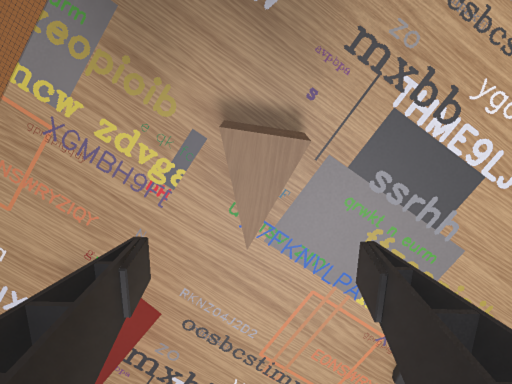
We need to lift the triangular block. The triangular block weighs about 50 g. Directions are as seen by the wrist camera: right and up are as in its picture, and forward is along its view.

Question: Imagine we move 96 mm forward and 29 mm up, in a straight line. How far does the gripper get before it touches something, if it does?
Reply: All the way

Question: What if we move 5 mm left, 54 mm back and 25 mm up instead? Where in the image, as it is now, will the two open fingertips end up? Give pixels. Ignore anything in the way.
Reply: (58, 184) and (402, 191)

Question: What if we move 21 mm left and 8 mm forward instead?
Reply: (99, 254) and (295, 258)
